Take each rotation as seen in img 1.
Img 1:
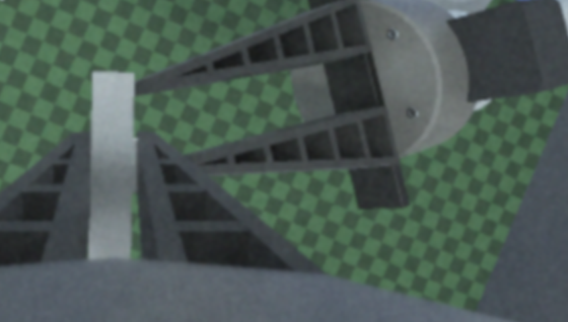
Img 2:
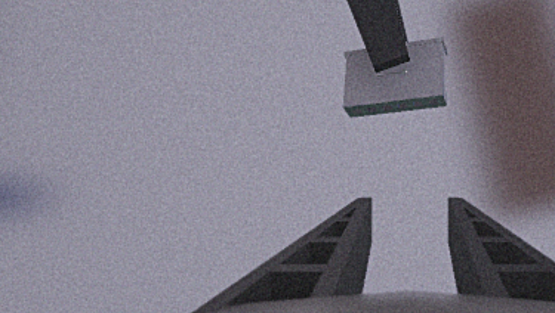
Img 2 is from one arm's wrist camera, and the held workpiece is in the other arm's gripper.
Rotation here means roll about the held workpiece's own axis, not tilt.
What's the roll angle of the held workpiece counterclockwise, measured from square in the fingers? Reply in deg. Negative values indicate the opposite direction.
-1.3
